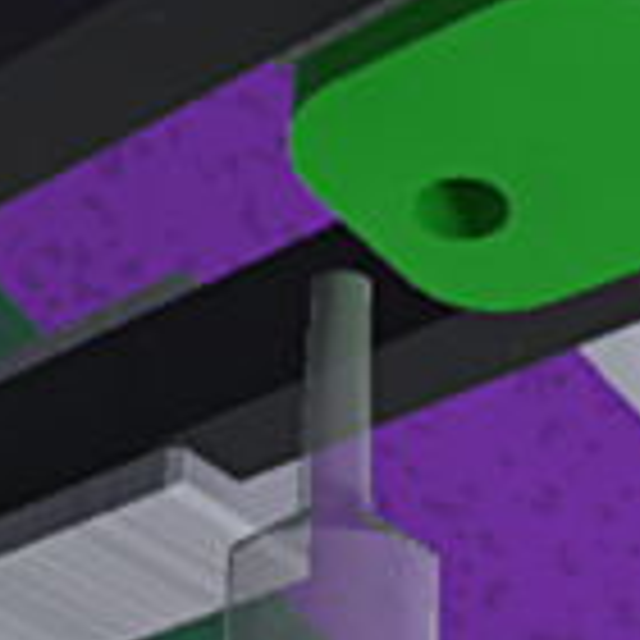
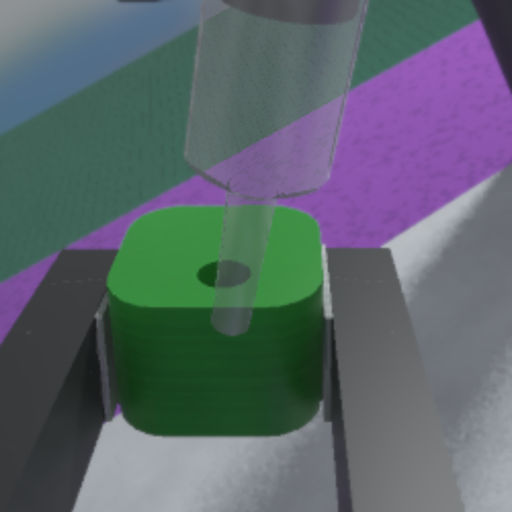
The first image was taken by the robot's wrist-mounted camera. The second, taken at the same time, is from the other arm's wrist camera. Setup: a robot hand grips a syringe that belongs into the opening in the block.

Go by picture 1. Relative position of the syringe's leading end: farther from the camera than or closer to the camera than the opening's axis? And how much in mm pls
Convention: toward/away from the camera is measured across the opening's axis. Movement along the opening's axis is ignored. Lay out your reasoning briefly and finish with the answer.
Picture 1: tip at (341, 283), opening at (461, 209)
Picture 2: tip at (230, 322), opening at (224, 273)
Let g be the gap along the axis, d the offset away from picture 1's camera, and s the offset to the right in picture 1
s ≈ -7.9 mm
In picture 1 it looks 5.2 mm out along the axis: 0.77 g + 0.63 d + 0.03 s = 5.2
In picture 2 it looks -5.2 mm out along the axis: 0.86 g - 0.34 d + 0.37 s = -5.2
Solving: g = 0.5 mm, d = 8.0 mm
Answer: 8.0 mm farther
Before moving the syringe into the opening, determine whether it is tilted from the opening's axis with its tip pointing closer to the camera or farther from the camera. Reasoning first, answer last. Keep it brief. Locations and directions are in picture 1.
If it were straight, the syringe would be seen about 53° from end-on
It's seen about 65° from end-on
Its rear end leans 65 - 53 = 12° farther from the camera, so its tip points closer to the camera
Answer: Closer
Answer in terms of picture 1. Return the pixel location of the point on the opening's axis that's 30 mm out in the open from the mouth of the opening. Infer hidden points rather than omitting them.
(455, 619)
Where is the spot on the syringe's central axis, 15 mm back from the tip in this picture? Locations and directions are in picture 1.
(335, 487)
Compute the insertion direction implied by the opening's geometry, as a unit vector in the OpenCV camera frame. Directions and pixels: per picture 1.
[0.00, -0.89, 0.47]
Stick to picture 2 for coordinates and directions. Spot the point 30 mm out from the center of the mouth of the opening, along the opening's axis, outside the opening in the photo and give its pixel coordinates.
(214, 26)
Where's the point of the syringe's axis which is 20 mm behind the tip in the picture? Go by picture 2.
(258, 159)
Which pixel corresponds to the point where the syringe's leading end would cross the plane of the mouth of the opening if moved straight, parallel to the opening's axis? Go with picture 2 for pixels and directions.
(230, 326)
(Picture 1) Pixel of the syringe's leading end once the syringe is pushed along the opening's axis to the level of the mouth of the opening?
(342, 277)
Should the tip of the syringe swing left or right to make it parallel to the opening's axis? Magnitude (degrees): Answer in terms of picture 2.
9° right
